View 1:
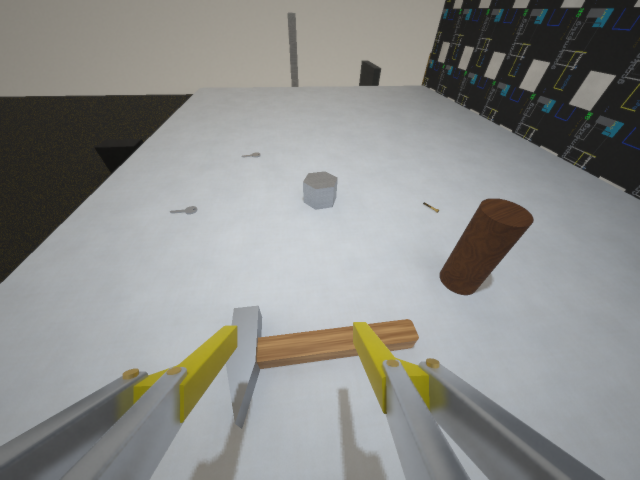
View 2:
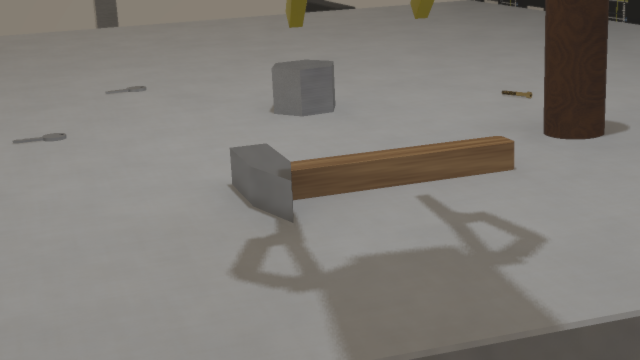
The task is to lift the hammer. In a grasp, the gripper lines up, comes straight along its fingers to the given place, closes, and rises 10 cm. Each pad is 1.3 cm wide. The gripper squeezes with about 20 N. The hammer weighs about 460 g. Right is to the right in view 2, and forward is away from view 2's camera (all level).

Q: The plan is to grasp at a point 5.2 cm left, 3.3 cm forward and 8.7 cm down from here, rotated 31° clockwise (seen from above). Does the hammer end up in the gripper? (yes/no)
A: no
